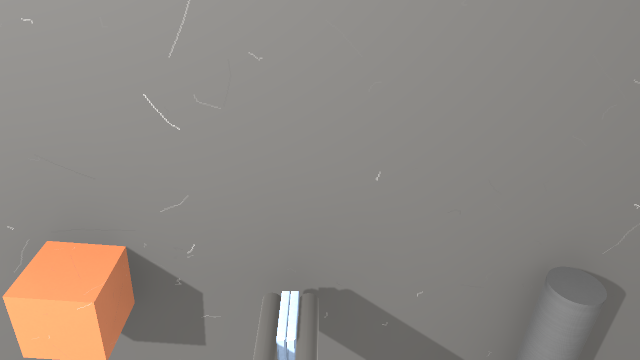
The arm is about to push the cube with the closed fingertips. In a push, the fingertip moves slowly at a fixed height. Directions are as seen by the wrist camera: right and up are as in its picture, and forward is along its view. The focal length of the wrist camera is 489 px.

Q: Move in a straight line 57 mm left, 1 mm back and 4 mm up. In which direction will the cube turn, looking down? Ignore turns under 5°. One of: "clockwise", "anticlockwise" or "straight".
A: straight

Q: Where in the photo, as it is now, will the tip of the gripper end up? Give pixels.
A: [100, 297]

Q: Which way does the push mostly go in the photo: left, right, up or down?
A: left

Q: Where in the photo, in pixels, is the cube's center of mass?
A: [76, 300]

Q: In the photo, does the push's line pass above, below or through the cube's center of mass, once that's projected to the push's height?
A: Through it

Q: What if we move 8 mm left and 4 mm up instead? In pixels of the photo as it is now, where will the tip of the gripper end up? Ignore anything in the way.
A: [264, 295]

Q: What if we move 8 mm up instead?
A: [291, 282]

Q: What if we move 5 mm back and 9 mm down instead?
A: [290, 345]

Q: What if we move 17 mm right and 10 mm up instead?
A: [347, 277]

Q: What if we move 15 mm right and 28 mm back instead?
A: [346, 340]
